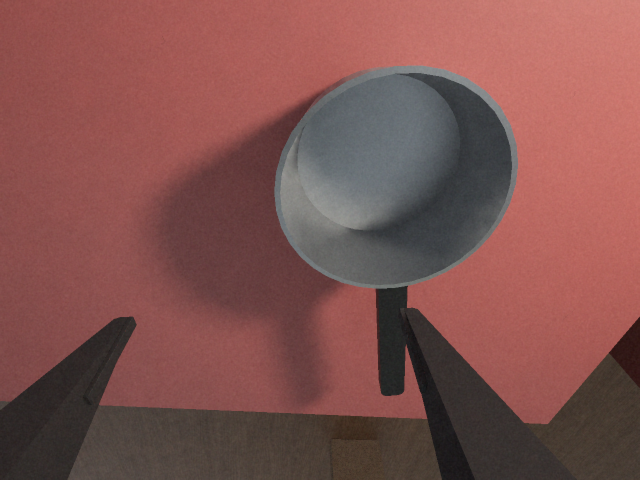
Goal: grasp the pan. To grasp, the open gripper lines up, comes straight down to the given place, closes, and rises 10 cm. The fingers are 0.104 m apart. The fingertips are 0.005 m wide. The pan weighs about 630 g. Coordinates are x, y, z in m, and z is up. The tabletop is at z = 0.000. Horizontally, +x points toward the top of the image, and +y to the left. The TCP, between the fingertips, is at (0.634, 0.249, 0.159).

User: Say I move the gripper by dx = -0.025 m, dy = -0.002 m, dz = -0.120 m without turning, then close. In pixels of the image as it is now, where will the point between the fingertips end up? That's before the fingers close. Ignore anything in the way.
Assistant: (288, 218)

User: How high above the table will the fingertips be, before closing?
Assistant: 0.038 m

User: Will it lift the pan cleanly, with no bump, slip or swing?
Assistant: No

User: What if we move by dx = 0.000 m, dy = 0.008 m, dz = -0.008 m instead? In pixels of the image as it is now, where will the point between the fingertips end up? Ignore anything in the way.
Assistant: (250, 301)

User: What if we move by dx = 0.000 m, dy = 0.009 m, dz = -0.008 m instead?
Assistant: (247, 302)

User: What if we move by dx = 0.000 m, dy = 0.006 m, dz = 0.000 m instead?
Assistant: (251, 316)

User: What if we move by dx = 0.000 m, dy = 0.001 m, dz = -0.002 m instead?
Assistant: (265, 312)

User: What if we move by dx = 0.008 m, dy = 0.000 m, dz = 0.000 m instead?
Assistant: (266, 301)

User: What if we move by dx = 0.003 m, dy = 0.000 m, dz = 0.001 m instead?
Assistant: (266, 312)

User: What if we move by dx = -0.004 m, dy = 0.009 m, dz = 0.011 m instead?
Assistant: (240, 344)

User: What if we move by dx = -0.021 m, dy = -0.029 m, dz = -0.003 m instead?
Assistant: (338, 344)
